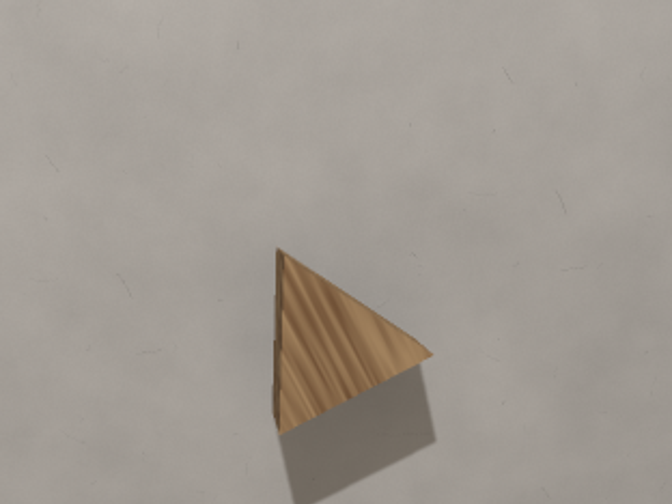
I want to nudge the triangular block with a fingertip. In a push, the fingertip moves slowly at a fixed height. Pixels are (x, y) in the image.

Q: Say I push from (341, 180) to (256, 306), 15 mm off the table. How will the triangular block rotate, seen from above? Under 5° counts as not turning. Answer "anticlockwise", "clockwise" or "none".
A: anticlockwise
